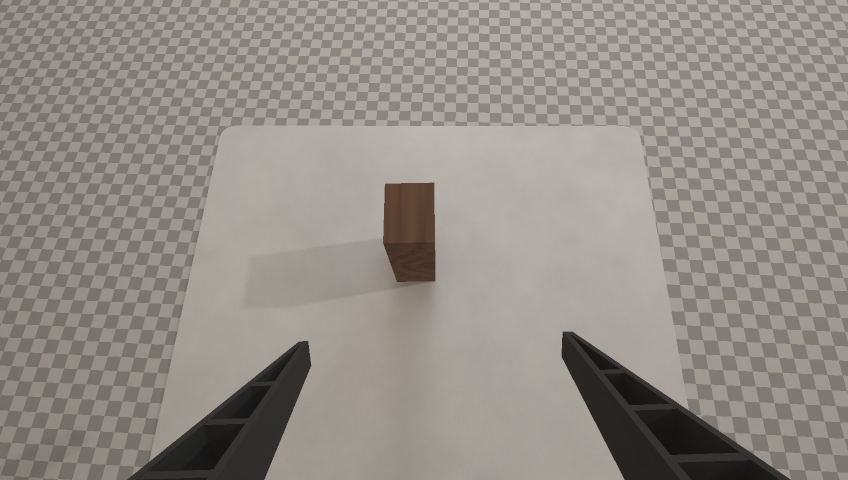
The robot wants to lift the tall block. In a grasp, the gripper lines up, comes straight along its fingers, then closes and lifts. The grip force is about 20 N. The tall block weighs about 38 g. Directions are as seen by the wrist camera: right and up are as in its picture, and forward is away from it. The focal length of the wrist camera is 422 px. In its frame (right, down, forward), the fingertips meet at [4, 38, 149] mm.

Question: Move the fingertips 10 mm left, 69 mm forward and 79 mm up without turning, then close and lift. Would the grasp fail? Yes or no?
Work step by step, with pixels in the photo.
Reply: Open fingertips: [327, 165] and [499, 158]
Their height above the table: 79 mm
Way in: clear.
Between the pads: nothing. They close 5 mm to the side of it.
Answer: Yes

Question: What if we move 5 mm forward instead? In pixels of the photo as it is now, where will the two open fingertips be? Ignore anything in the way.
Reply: [314, 350] and [557, 341]

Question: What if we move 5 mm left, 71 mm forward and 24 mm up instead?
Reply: [336, 270] and [507, 263]
